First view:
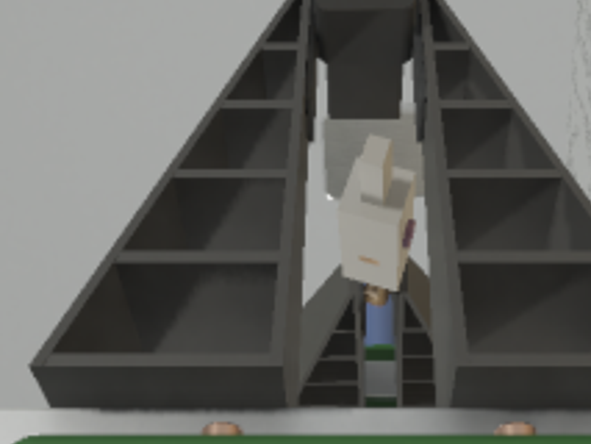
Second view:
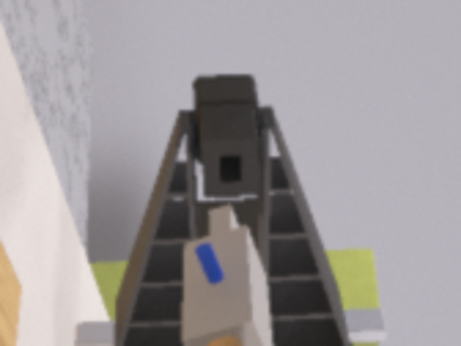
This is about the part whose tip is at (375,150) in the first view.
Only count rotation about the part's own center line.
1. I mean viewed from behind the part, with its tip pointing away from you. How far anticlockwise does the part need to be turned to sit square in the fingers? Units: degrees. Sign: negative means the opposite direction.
-18

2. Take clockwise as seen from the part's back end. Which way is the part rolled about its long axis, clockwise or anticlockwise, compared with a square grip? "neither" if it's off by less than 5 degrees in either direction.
Anticlockwise

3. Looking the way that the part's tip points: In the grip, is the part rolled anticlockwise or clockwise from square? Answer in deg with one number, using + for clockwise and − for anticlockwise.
-18

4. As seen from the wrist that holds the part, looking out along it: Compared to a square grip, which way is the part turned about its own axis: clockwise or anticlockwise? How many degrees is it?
Anticlockwise, 18 degrees

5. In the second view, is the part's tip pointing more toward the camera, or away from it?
Away
